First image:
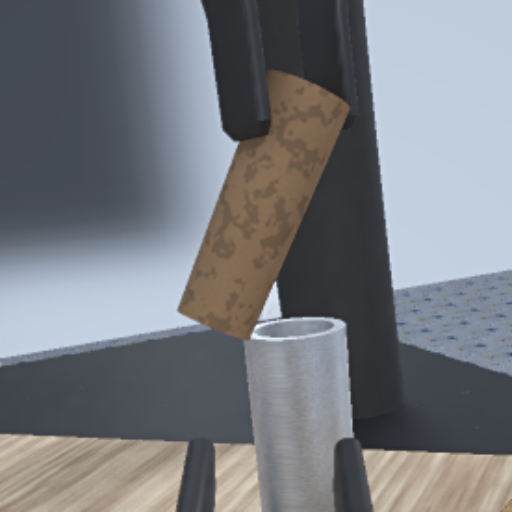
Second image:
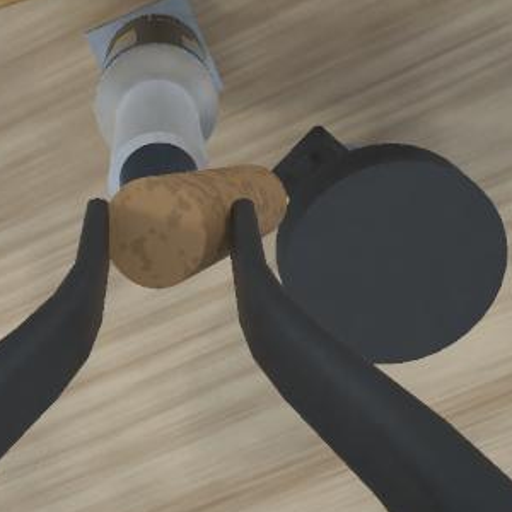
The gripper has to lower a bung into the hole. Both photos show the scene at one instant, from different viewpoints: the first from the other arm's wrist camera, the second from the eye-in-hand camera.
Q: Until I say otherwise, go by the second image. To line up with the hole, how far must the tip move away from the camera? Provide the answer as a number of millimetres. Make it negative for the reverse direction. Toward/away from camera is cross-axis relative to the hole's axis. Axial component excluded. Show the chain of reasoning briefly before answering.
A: The second image: tip at (250, 201), hole at (159, 181)
The first image: tip at (213, 325), hole at (294, 328)
Let g be the gap along the axis, d the offset away from the second image's camera, and s the offset to the right in the second image
s ≈ 15.1 mm
In the second image it looks 4.1 mm out along the axis: 0.33 g + 0.93 d - 0.15 s = 4.1
In the first image it looks 1.7 mm out along the axis: 0.98 g + 0.12 d - 0.16 s = 1.7
Solving: g = 3.5 mm, d = 5.6 mm
So: -5.6
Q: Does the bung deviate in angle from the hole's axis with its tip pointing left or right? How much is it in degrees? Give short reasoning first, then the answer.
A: Tip at (250, 201)
30 mm back along its center line: (184, 223)
If it were straight, that would be at (275, 276)
The difference has a component of 79.9 px left
At about 7.09 px/mm, that's 79.9 / 7.09 = 11.3 mm
Its back end leans asin(11.3 / 30) = 22° that way, so its tip points right
So: right, 22°
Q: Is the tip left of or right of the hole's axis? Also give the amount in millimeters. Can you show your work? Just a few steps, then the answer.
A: Tip at (250, 201), hole at (159, 181)
Gap along the axis ≈ 3.5 mm
Pushed straight in, it lands at (248, 194)
Its miss has a component of 84.9 px right
Scale that way ≈ 5.61 px/mm
Offset = 84.9 / 5.61 = 15.1 mm
So: right, 15.1 mm
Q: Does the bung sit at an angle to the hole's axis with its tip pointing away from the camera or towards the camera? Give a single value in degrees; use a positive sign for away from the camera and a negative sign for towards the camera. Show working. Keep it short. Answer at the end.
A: Tip at (250, 201)
30 mm back along its center line: (184, 223)
If it were straight, that would be at (275, 276)
The difference has a component of 58.2 px towards the camera
At about 6.44 px/mm, that's 58.2 / 6.44 = 9.0 mm
Its back end leans asin(9.0 / 30) = 17° that way, so its tip points away from the camera
So: +17
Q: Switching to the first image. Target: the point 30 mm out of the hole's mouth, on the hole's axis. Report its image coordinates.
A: (278, 151)
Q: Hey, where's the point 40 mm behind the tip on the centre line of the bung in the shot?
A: (306, 92)
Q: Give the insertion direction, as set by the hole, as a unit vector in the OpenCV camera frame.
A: [0.09, 0.94, 0.32]
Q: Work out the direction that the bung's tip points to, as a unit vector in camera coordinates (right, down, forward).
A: [-0.38, 0.91, 0.18]
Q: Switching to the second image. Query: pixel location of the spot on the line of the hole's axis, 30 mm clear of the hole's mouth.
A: (162, 250)
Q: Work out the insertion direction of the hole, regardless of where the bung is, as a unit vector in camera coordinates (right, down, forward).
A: [-0.02, -0.36, 0.93]
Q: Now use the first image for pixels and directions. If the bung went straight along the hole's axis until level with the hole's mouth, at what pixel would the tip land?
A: (215, 346)
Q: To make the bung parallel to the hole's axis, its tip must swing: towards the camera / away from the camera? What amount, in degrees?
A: away, 7°
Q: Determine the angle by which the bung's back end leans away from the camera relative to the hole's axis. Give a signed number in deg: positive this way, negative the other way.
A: +7
